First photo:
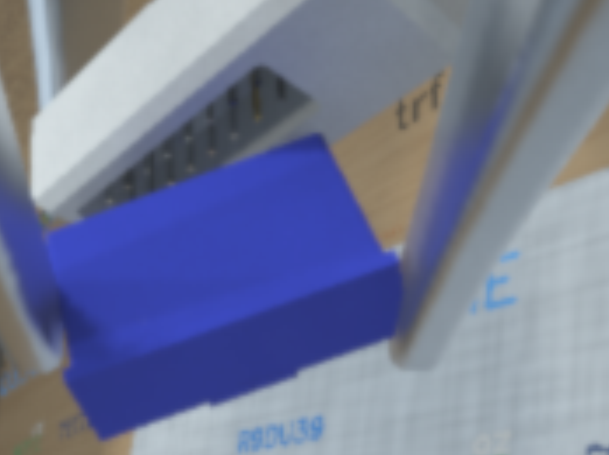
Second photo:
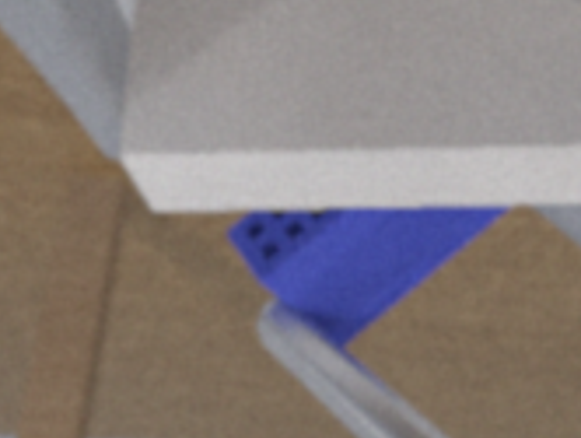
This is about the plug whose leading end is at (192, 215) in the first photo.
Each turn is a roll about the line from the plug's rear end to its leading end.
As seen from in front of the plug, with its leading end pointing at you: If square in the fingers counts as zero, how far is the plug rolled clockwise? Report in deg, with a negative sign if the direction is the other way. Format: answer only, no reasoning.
+14
